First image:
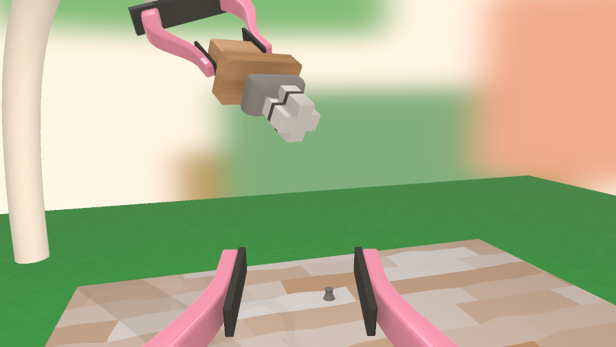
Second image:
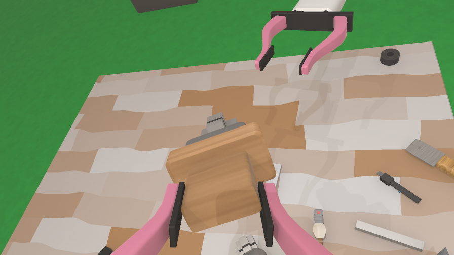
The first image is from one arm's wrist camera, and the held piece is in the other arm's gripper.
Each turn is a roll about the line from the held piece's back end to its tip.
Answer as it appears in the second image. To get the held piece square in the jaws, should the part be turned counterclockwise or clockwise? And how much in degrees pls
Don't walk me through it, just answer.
clockwise, 21°
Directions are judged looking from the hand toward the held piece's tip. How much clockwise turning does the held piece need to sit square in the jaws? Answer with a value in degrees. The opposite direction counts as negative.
21
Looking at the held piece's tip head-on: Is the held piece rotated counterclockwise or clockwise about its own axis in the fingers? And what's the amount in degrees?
clockwise, 21°
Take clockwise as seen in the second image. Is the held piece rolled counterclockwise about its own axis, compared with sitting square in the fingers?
yes
